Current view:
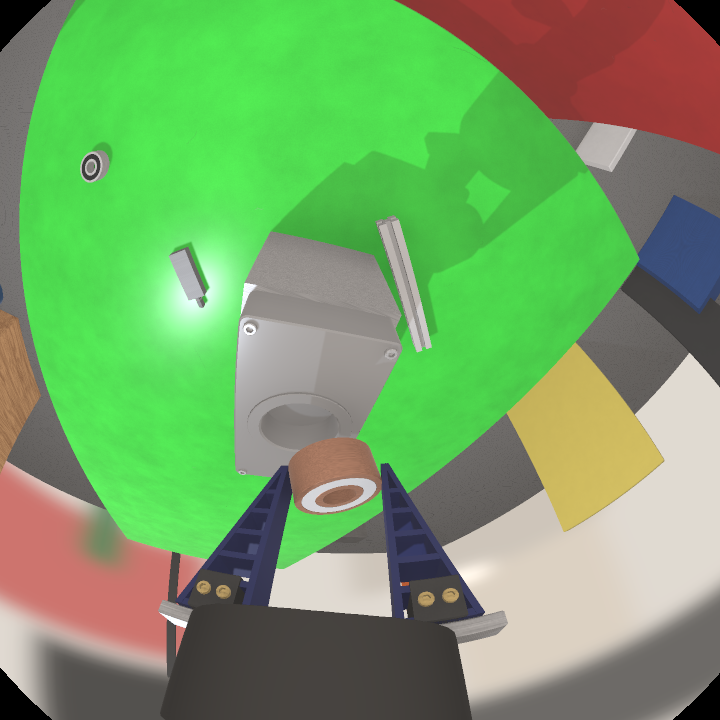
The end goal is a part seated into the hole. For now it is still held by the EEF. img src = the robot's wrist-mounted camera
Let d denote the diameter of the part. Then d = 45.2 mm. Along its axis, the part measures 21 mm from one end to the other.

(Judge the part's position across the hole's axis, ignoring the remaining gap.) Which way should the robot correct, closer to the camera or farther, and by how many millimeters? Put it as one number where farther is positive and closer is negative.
+2.3 mm

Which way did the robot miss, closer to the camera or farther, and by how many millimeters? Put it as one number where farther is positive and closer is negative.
-2.3 mm

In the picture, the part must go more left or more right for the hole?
More left

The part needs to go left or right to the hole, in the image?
Left

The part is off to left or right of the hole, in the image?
Right

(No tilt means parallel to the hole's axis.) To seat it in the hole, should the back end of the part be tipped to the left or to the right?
left

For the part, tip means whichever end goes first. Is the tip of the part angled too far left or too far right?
Too far left
